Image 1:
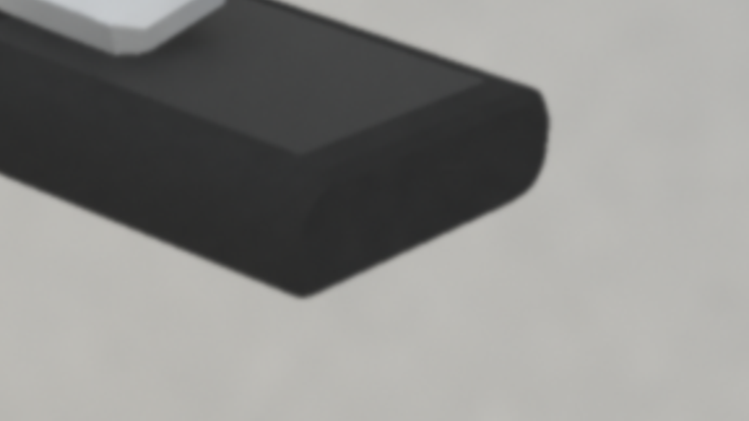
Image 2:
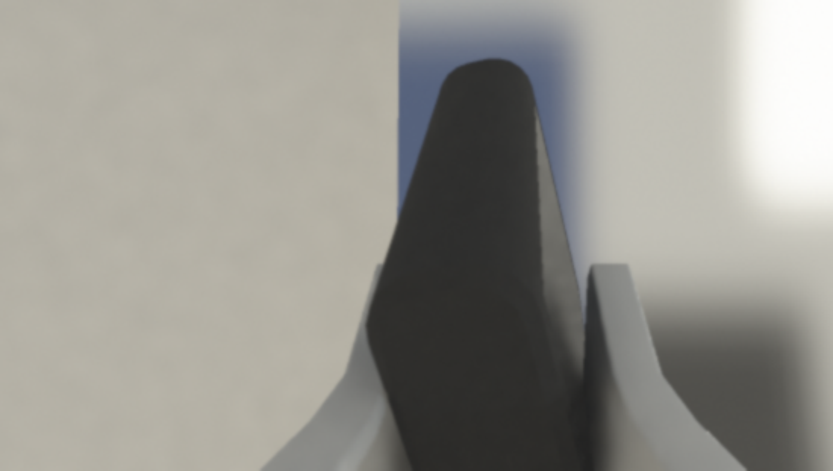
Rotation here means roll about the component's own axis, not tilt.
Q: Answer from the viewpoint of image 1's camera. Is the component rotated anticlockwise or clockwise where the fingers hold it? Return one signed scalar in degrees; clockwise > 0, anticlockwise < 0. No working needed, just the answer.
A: 13
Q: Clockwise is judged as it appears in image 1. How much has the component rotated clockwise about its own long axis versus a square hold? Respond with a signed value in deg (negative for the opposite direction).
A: 13
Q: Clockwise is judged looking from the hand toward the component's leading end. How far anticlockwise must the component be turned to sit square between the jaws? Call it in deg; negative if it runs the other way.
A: -13
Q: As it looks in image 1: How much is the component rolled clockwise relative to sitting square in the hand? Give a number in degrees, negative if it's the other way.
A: 13
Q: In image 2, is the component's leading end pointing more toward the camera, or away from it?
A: away
